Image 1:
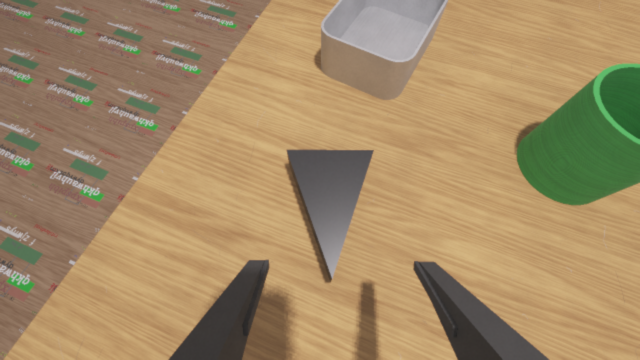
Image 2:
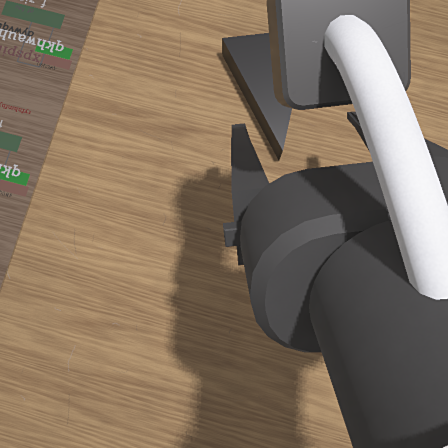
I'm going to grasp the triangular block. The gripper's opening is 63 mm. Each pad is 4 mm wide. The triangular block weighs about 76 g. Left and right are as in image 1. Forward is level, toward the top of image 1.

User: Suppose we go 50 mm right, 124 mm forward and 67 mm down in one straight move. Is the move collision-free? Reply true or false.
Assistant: true
